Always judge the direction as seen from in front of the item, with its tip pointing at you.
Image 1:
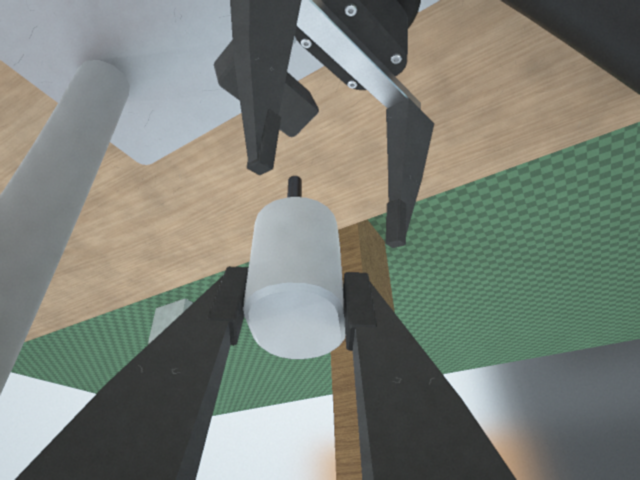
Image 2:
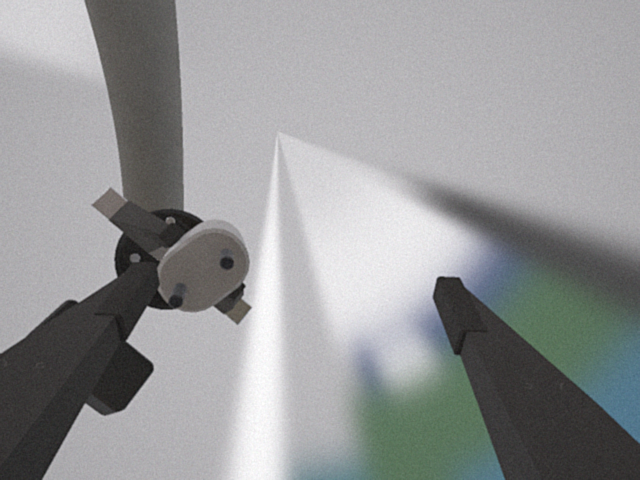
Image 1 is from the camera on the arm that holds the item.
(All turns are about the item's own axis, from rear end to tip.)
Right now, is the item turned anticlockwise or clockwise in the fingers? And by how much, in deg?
9° clockwise
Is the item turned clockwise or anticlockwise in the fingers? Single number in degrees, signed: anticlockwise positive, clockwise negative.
-9
